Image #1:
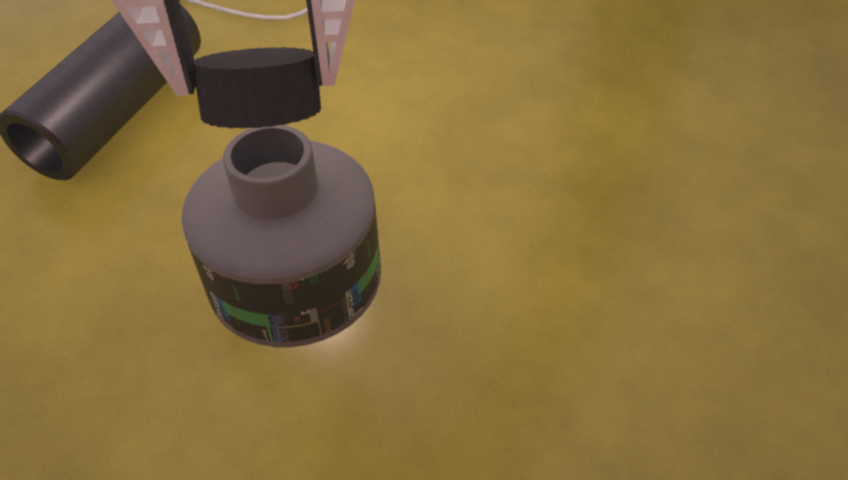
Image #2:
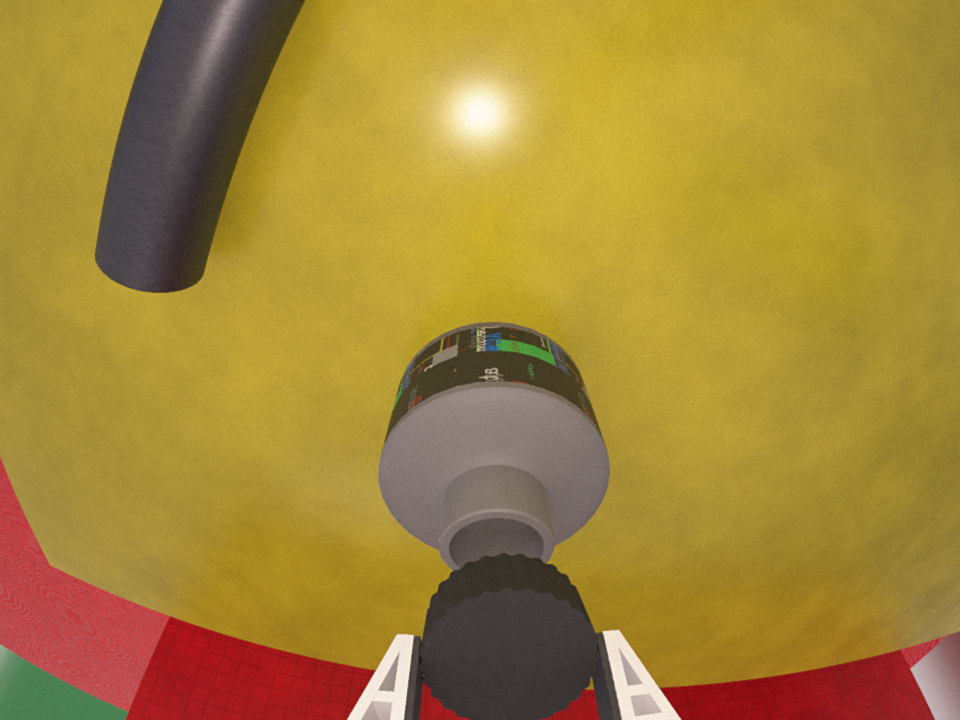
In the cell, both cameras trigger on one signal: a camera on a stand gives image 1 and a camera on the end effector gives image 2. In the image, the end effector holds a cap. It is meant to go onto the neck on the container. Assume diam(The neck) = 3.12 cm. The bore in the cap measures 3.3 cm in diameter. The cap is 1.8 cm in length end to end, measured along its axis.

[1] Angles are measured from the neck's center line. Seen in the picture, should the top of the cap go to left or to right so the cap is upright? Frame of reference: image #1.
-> left

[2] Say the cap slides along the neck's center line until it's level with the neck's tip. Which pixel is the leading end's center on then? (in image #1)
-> (272, 159)

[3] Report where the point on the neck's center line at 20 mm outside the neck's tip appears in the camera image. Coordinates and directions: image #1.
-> (257, 107)

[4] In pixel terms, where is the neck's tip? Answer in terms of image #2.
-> (496, 550)

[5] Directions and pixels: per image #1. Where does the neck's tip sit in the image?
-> (267, 152)

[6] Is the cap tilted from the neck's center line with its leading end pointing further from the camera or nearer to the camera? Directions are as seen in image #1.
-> nearer

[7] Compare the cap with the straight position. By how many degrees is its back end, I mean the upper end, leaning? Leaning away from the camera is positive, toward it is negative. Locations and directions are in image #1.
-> +26°

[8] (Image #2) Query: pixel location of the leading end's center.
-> (505, 622)

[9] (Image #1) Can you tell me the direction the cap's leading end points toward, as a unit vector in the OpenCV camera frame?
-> [0.04, 0.92, 0.39]

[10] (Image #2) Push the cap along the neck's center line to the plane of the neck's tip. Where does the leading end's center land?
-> (502, 559)

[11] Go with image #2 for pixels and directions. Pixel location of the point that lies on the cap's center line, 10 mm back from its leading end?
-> (508, 644)

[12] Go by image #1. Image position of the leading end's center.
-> (261, 113)

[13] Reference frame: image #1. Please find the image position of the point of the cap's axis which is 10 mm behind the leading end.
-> (258, 82)

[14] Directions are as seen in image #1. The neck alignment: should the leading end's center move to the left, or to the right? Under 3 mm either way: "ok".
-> ok

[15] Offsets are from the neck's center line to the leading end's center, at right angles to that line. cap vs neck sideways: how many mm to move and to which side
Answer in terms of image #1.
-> 1.0 mm, left

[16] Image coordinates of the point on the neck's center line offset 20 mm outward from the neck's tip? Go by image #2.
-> (498, 611)

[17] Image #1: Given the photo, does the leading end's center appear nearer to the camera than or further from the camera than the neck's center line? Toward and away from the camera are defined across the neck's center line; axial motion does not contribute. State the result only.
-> nearer

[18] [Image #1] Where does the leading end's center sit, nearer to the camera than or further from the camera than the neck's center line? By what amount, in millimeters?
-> nearer, 4.2 mm

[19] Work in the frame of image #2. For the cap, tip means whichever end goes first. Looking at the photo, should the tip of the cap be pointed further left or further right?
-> It should be pointed further right.

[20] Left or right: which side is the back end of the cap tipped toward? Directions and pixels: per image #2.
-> Right
